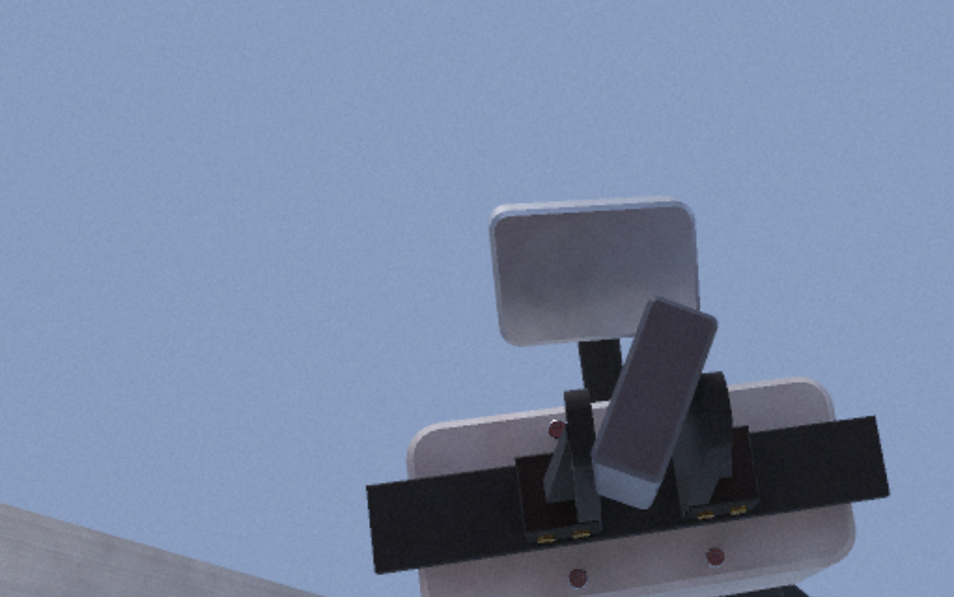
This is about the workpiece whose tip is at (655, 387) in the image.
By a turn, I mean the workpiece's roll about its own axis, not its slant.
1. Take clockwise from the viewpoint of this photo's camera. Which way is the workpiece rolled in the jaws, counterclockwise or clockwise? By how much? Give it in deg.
clockwise, 28°
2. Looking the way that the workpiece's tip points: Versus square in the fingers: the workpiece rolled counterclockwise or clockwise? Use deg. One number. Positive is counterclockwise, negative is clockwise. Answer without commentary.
28
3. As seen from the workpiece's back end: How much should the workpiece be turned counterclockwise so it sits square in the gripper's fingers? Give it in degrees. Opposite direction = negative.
-28
